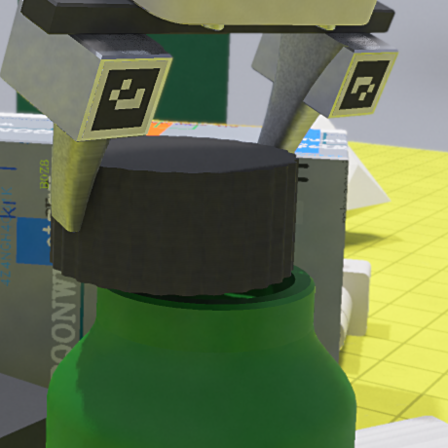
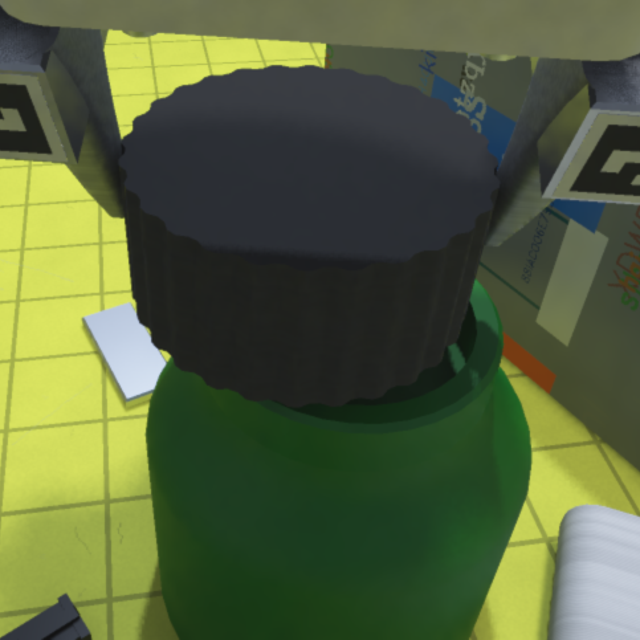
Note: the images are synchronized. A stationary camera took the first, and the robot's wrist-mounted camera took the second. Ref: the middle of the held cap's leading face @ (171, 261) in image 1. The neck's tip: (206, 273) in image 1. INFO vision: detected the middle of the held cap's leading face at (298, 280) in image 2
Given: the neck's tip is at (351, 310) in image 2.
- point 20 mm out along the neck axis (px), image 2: (364, 210)

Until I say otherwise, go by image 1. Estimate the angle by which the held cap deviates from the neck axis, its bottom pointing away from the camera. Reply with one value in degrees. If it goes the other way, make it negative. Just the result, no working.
0
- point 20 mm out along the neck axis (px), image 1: (209, 186)

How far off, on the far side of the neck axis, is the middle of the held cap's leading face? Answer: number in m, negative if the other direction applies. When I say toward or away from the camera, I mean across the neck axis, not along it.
-0.0049

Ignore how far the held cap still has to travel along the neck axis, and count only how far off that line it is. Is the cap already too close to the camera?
Yes
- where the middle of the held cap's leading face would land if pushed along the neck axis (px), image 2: (297, 297)
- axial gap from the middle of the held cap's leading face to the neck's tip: 0.0038 m
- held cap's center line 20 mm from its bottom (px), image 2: (306, 176)
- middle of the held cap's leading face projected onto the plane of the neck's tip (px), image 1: (171, 278)
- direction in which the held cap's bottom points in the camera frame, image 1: [-0.04, 0.99, 0.12]

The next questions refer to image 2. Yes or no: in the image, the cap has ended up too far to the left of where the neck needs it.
Yes

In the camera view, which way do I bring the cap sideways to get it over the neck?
To the right
